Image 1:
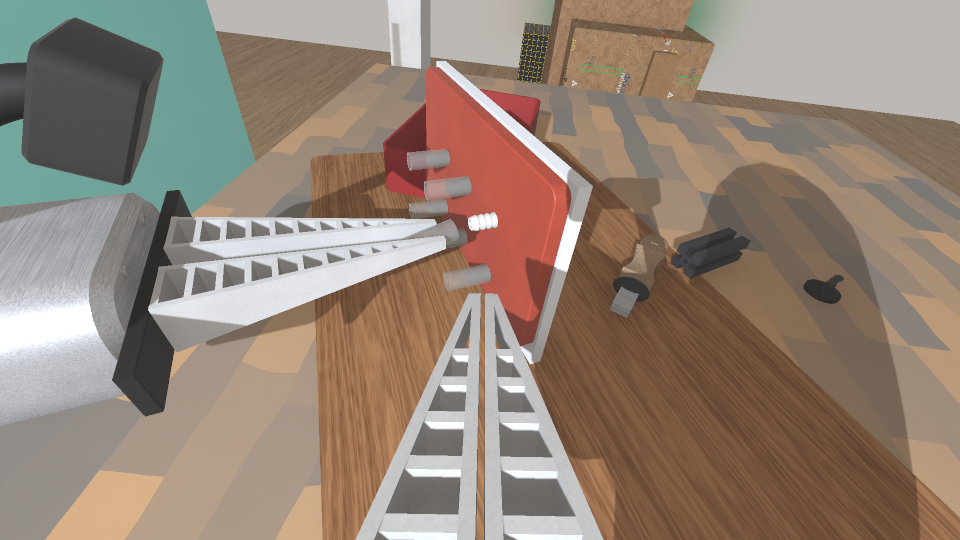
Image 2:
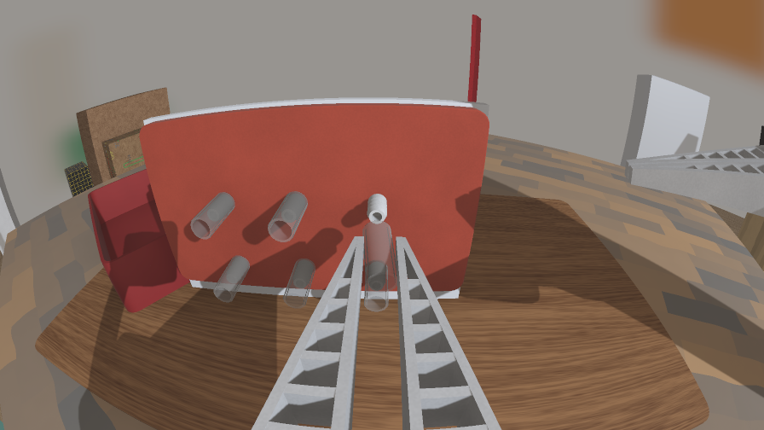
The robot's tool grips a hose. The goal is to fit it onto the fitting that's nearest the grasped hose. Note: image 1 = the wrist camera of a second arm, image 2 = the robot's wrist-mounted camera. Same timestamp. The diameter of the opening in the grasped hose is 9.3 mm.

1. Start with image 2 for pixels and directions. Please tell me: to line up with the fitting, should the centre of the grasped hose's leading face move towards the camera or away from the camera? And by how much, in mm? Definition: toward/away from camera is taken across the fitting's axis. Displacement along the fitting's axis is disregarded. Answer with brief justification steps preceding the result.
Image 2: leading end at (376, 230), fitting at (377, 216)
Image 1: leading end at (454, 228), fitting at (470, 223)
Let g be the gap along the axis, d the offset away from image 2's camera, and s the offset to the right in image 2
s ≈ 0.0 mm
In image 2 it looks 5.6 mm out along the axis: 0.48 g + 0.88 d = 5.6
In image 1 it looks 8.7 mm out along the axis: 0.94 g + 0.21 d - 0.27 s = 8.7
Solving: g = 8.9 mm, d = 1.5 mm
=> 1.5 mm towards
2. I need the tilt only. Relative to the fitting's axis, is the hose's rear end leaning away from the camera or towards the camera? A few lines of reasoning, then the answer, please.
If it were straight, the hose would be seen about 31° from end-on
It's seen about 43° from end-on
Its rear end leans 43 - 31 = 12° away from the camera, so its leading end points towards the camera
=> Away
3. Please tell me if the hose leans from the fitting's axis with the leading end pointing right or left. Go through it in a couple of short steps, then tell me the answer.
Leading end at (376, 230)
20 mm back along its center line: (380, 267)
If it were straight, that would be at (375, 259)
The difference has a component of 5.3 px right
At about 2.8 px/mm, that's 5.3 / 2.8 = 1.9 mm
Its rear end leans asin(1.9 / 20) = 5° that way, so its leading end points left
=> Left
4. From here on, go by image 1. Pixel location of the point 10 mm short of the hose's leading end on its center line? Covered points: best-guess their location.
(437, 235)
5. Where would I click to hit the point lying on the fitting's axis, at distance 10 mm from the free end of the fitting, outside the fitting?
(452, 226)
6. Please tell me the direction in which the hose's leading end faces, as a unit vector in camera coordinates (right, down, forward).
[0.88, -0.40, 0.27]
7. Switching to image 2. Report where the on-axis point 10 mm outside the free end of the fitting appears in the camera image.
(376, 228)
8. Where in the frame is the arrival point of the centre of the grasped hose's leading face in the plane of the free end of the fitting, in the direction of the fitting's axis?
(377, 220)
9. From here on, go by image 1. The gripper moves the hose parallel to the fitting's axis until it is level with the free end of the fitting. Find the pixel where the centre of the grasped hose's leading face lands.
(470, 226)
